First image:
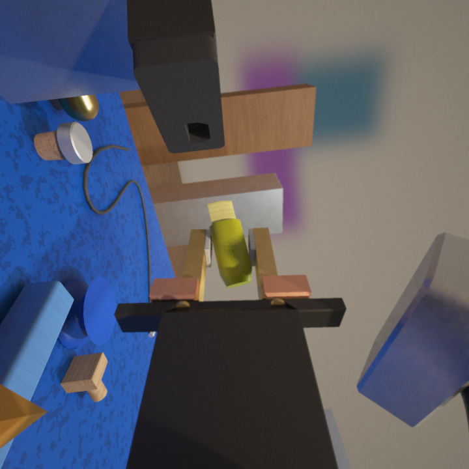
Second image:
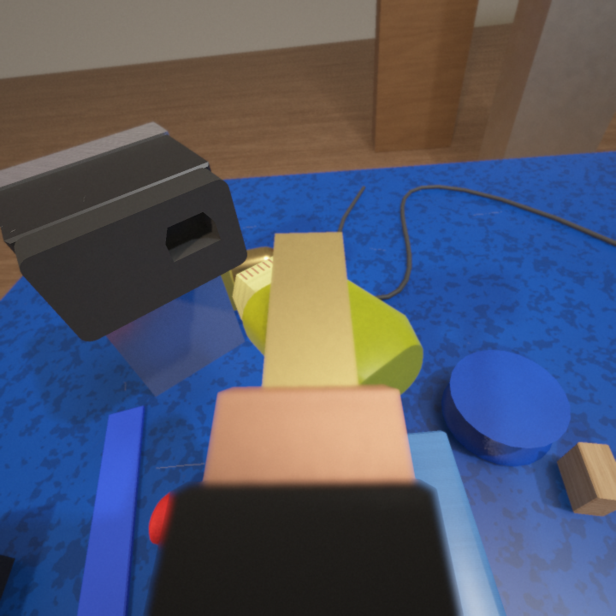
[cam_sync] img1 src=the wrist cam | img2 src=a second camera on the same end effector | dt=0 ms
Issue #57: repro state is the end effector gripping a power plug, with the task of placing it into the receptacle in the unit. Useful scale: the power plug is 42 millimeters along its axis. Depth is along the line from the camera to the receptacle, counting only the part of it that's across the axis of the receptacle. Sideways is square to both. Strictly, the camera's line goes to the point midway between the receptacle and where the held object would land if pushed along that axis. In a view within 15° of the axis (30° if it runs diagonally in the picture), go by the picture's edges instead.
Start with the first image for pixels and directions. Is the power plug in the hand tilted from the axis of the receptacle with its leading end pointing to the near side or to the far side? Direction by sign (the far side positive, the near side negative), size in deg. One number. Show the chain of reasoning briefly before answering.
If it were straight, the power plug would be seen about 69° from end-on
It's seen about 69° from end-on
Its rear end leans 69 - 69 = 0°
So: 0

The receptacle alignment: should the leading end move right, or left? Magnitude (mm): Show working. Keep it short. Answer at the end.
Leading end at (220, 207), receptacle at (198, 133)
Gap along the axis ≈ 45.5 mm
Pushed straight in, it lands at (211, 134)
Its miss has a component of 13.1 px right
Scale that way ≈ 1.75 px/mm
Offset = 13.1 / 1.75 = 7.5 mm
So: left, 7.5 mm

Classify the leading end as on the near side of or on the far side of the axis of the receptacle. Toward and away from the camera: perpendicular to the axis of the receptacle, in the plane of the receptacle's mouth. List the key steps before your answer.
The first image: leading end at (220, 207), receptacle at (198, 133)
The second image: leading end at (264, 283), receptacle at (192, 235)
Let g be the gap along the axis, d the offset away from the first image's camera, and s the offset to the right in the first image
s ≈ 7.5 mm
In the first image it looks 37.8 mm out along the axis: 0.81 g + 0.59 d - 0.02 s = 37.8
In the second image it looks 4.6 mm across the axis (right is positive): 0.92 d + 0.39 s = 4.6
Solving: g = 45.5 mm, d = 1.8 mm
So: far side

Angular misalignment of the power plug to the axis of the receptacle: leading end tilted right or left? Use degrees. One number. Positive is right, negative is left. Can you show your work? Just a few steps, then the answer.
Leading end at (220, 207)
30 mm back along its center line: (233, 261)
If it were straight, that would be at (226, 262)
The difference has a component of 6.6 px right
At about 1.97 px/mm, that's 6.6 / 1.97 = 3.4 mm
Its rear end leans asin(3.4 / 30) = 7° that way, so its leading end points left
So: -7

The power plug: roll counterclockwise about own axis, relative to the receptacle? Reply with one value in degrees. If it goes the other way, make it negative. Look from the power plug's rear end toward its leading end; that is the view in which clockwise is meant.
-1
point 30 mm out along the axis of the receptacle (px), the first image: (203, 181)
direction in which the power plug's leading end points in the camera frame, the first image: [-0.23, -0.94, 0.26]
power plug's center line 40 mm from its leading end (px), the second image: (378, 378)
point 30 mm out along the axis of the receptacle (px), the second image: (234, 279)
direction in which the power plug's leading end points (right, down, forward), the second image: [-0.58, -0.46, 0.67]
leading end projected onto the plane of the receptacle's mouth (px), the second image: (190, 214)

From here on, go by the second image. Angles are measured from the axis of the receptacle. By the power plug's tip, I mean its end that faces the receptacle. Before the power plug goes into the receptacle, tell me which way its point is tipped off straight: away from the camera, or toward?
Away
